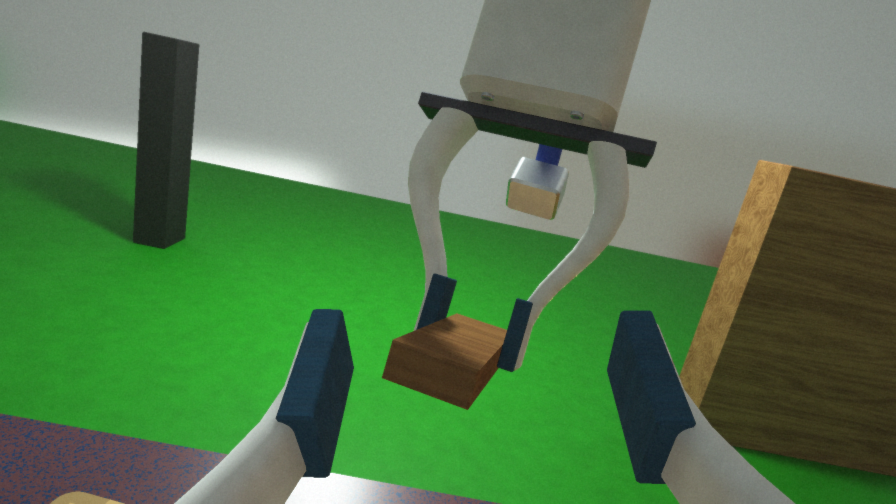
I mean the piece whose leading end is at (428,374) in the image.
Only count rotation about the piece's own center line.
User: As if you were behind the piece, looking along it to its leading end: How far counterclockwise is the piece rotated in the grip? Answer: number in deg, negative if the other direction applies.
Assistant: 1
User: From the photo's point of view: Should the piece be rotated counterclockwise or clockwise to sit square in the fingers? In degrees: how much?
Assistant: 1° counterclockwise
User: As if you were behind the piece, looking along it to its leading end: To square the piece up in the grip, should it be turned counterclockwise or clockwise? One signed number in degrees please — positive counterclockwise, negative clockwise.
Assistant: -1
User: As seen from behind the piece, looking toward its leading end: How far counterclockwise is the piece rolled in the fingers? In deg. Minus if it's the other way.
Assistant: 1
